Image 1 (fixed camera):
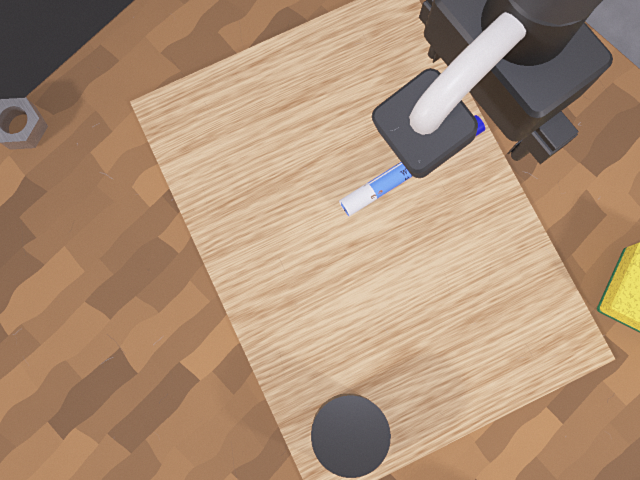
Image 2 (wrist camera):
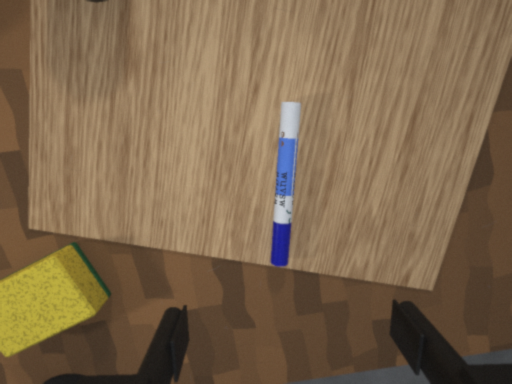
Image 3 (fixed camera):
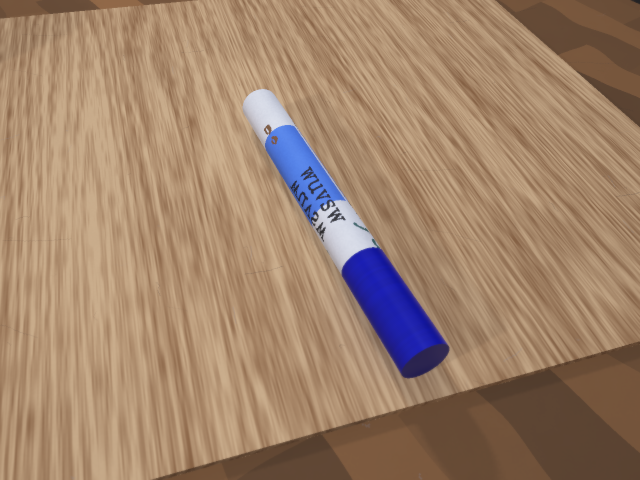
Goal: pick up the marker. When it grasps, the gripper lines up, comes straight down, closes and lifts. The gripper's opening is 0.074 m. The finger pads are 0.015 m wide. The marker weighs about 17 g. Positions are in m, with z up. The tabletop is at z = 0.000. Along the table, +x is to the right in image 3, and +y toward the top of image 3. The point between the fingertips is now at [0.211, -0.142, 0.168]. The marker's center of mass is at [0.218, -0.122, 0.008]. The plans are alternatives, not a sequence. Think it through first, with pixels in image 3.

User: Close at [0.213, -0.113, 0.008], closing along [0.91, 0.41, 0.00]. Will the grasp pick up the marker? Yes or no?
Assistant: Open fingertips: [218, 214] and [397, 166]
Their height above the table: 0.008 m
Way in: clear.
The fingers overlap it by 0.008 m from their tips.
Width at the pads: 0.015 m
Once gripped, the pads press on it about 5° from head-on.
Weight: about 17 g
Center of mass: [326, 207], 0.011 m horizontally from the middle of where it's gripped
The pads can hold that.
Answer: Yes

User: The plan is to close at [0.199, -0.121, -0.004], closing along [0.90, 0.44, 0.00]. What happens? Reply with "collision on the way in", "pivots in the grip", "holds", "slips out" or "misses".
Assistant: Open fingertips: [181, 254] and [359, 199]
Their height above the table: -0.004 m
Way in: a finger hits the table at [354, 181].
Answer: collision on the way in
